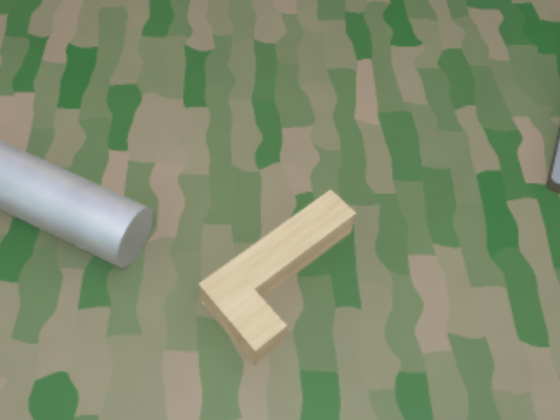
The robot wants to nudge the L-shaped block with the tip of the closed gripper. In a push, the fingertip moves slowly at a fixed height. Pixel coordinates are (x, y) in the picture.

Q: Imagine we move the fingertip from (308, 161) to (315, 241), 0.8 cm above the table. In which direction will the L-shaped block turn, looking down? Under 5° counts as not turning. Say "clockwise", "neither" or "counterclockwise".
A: clockwise
